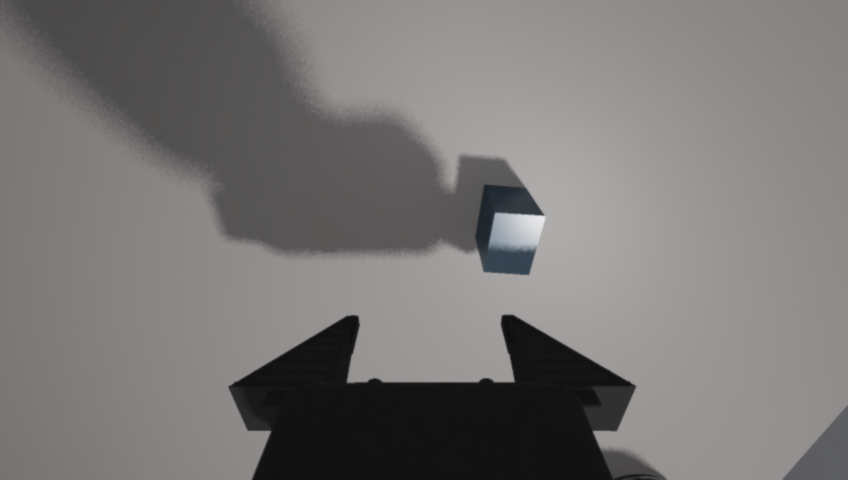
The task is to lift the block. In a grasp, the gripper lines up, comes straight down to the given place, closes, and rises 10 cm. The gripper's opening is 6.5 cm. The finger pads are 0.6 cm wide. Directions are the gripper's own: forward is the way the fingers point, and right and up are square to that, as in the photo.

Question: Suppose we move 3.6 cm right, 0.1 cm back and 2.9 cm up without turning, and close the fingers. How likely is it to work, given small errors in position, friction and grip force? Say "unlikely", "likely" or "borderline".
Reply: unlikely

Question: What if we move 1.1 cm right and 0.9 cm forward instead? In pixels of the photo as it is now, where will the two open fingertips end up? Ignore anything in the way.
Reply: (385, 306) and (520, 306)

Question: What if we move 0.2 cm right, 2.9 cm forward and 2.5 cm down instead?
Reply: (375, 318) and (490, 317)

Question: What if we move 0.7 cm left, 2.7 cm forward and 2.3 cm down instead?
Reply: (360, 316) and (476, 316)
